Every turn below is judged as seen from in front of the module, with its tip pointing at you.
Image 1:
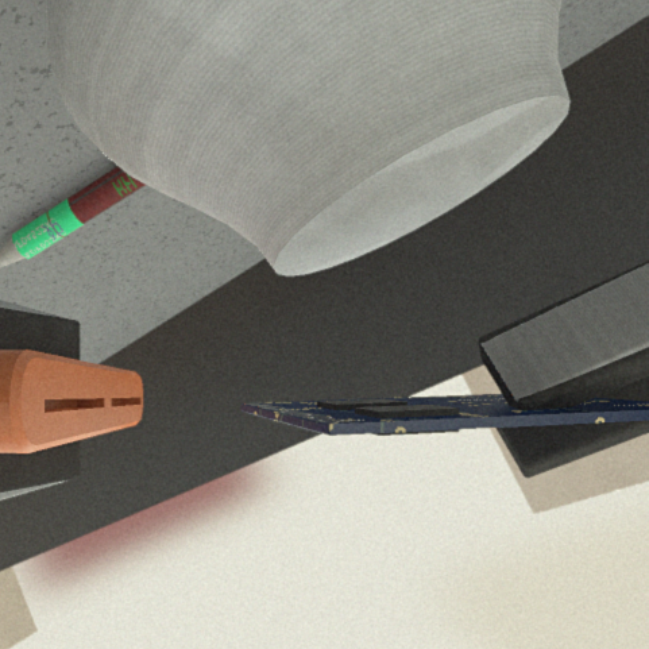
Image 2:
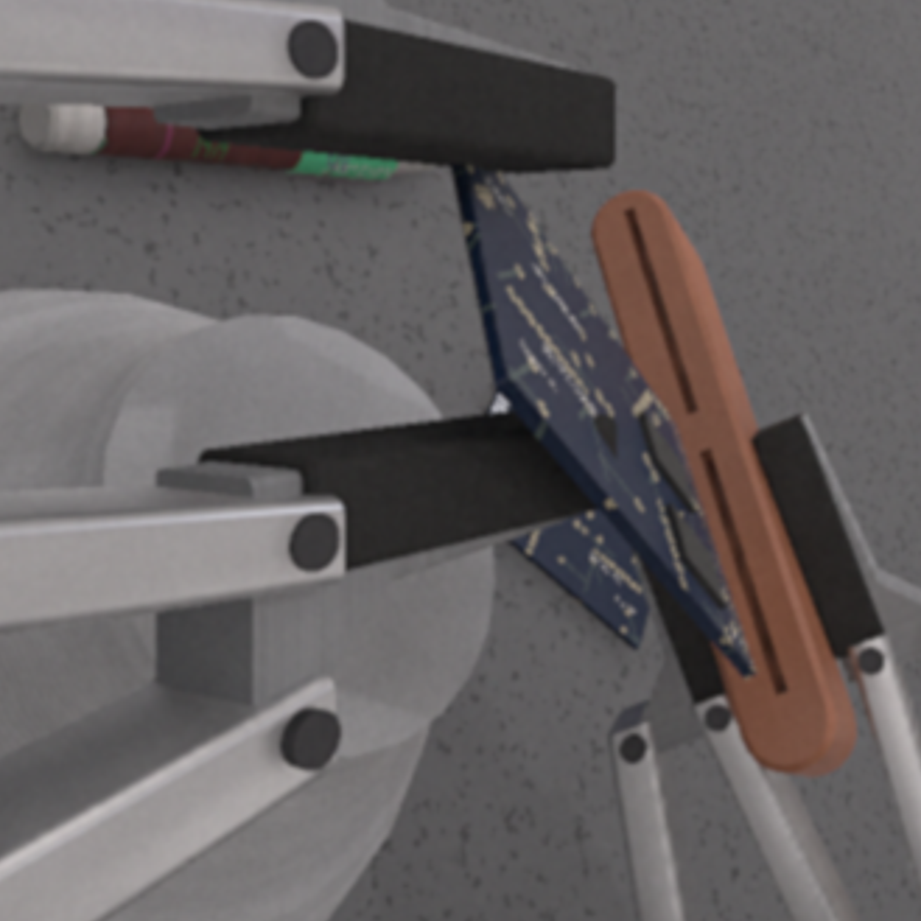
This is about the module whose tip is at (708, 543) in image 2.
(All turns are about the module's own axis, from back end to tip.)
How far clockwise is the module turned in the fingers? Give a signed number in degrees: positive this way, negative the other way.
+32

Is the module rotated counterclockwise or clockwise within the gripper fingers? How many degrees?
clockwise, 32 degrees
